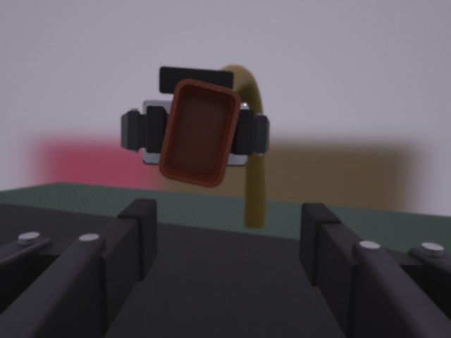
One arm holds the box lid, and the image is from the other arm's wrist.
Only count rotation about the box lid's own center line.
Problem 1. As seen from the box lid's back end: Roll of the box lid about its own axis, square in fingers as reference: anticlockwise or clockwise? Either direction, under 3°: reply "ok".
Anticlockwise

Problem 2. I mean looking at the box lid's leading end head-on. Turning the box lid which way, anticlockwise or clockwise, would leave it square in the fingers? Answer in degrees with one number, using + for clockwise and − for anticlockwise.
-11.6
